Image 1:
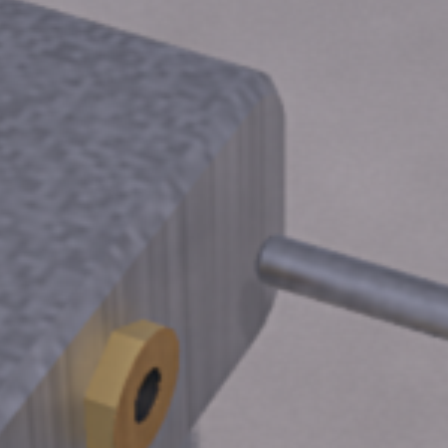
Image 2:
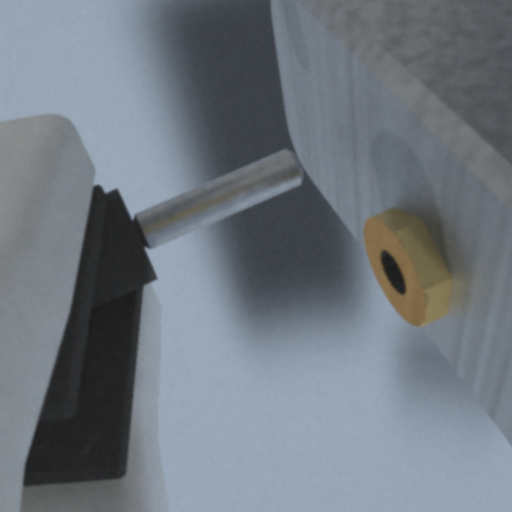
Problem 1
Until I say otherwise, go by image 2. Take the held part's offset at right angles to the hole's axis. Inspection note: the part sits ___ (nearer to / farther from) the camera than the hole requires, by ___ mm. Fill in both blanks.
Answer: Farther from, 11 mm
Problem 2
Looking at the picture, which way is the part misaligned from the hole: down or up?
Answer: Up
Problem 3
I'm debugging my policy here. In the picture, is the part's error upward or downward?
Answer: Upward
